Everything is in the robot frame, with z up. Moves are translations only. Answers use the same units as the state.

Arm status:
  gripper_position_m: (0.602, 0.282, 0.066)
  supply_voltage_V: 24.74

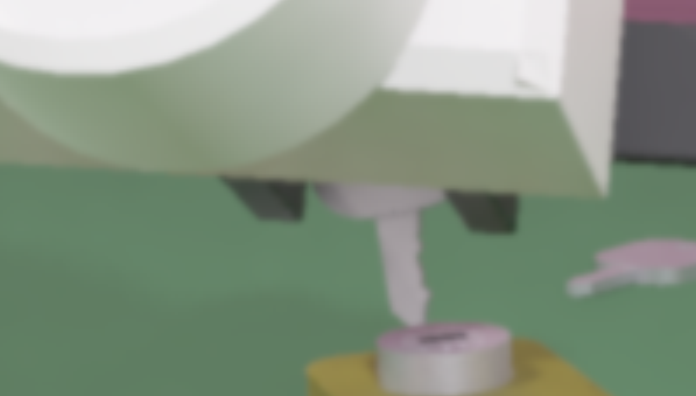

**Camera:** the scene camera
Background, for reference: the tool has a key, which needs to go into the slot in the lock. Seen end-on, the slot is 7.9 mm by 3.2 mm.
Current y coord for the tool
0.282 m
